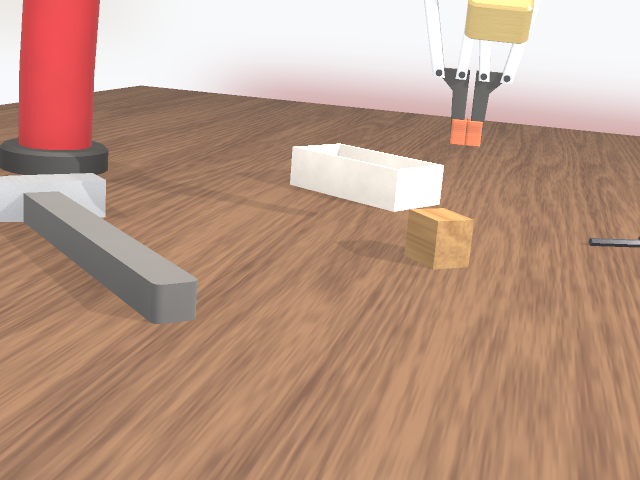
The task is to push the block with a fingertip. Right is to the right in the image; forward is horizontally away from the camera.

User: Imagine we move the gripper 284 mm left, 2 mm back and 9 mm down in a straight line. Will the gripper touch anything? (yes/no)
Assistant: no
